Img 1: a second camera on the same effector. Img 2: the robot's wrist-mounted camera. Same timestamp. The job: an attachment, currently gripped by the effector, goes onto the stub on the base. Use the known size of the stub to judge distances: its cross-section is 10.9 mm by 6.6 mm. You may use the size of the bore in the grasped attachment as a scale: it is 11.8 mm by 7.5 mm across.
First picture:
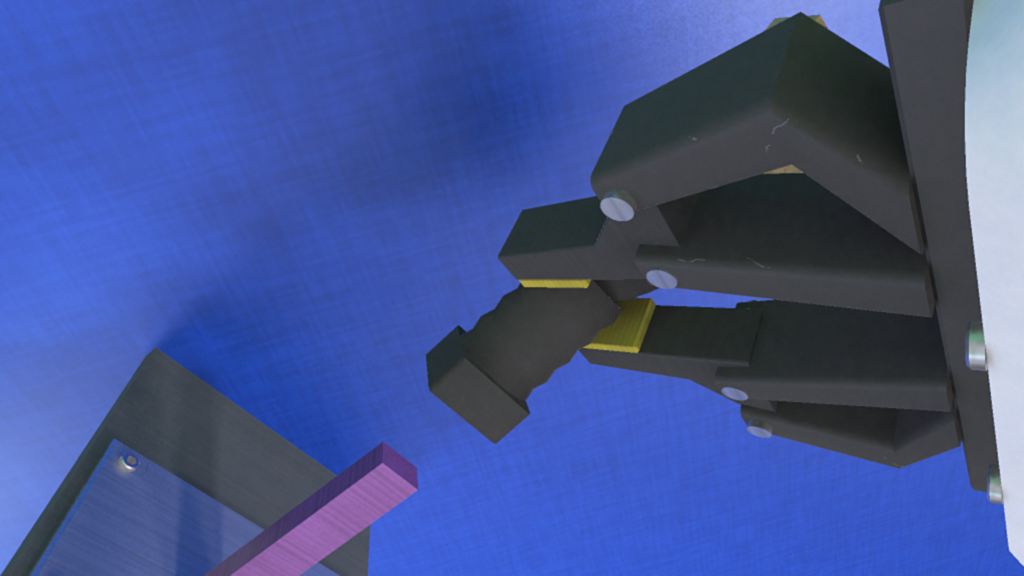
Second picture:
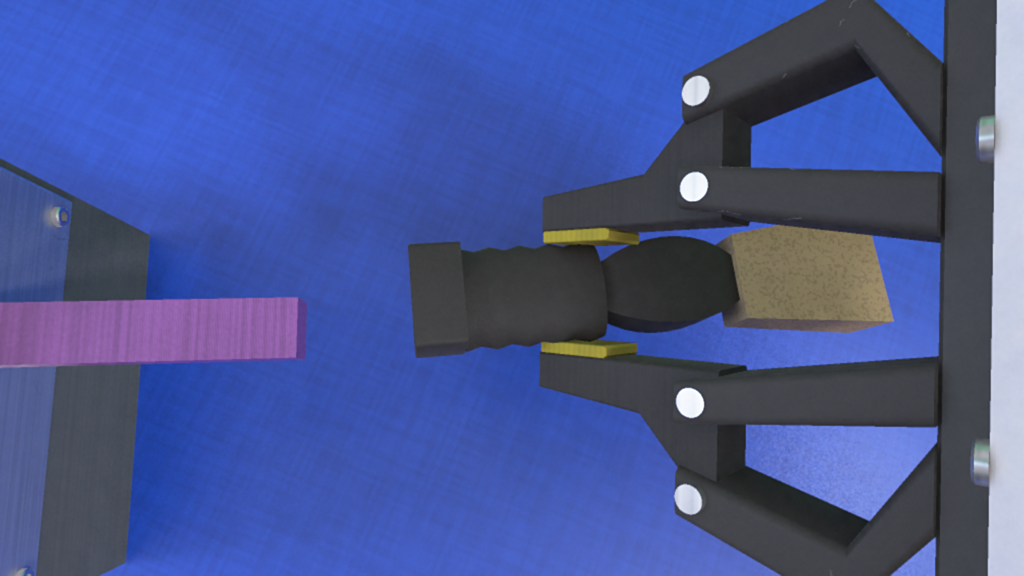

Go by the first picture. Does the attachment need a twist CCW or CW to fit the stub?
It needs a 4° twist CCW.

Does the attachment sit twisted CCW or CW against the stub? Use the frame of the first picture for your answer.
It sits twisted 4° CW.

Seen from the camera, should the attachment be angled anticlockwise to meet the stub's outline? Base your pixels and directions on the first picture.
Yes

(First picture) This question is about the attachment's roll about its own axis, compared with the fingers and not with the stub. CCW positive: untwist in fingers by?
+14°

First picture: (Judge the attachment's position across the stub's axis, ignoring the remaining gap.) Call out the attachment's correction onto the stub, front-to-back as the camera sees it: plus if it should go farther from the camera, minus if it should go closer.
+2.3 mm

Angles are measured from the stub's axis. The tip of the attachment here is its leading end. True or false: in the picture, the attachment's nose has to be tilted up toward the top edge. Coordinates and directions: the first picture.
True

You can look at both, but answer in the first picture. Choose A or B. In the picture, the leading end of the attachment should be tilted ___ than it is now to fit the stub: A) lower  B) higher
B

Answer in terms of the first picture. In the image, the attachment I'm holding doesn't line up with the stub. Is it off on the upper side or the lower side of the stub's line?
upper

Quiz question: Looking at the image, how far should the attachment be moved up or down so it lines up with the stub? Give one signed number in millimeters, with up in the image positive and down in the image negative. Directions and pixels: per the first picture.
-3.9 mm

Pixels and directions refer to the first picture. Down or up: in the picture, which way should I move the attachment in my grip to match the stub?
down
